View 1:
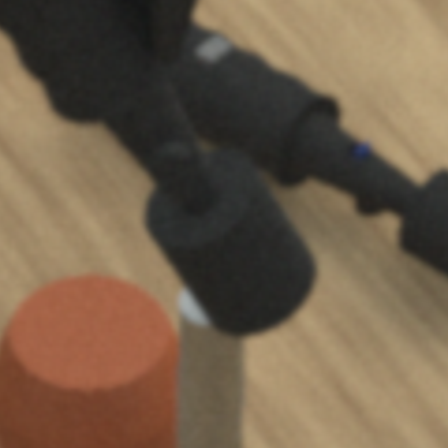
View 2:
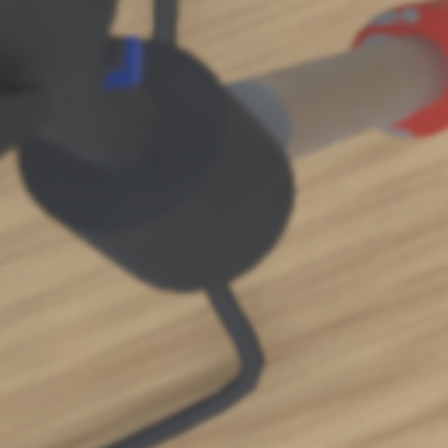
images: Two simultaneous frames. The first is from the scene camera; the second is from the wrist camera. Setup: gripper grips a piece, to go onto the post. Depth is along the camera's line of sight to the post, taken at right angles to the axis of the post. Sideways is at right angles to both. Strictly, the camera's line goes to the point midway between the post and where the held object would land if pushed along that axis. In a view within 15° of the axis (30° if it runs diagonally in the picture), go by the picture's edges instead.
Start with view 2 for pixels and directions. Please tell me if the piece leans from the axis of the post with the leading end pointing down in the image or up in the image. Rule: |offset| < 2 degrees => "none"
Down

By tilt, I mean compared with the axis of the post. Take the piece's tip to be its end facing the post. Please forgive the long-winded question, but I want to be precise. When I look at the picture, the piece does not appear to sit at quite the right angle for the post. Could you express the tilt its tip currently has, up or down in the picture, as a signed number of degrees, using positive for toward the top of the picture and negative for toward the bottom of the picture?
-24°

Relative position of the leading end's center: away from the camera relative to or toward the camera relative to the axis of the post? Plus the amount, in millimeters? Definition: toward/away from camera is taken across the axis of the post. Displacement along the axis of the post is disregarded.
Away, 4 mm

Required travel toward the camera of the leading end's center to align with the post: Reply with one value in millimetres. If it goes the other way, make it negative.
4

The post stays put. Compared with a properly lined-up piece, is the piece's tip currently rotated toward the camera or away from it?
The tip is rotated 10° away from the camera.

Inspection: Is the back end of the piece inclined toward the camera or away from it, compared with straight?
The back end is inclined 10° toward the camera.
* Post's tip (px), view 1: (212, 301)
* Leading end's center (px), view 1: (261, 288)
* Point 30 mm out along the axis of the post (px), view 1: (216, 119)
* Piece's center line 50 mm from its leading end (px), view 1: (82, 24)
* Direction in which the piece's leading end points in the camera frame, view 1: [0.39, 0.70, 0.60]
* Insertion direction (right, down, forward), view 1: [-0.04, 0.81, 0.59]
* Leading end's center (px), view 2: (202, 203)
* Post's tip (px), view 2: (241, 129)
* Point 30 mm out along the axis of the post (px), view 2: (85, 182)
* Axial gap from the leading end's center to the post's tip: 3 mm
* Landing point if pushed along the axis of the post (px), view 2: (217, 197)
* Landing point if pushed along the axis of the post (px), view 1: (261, 308)
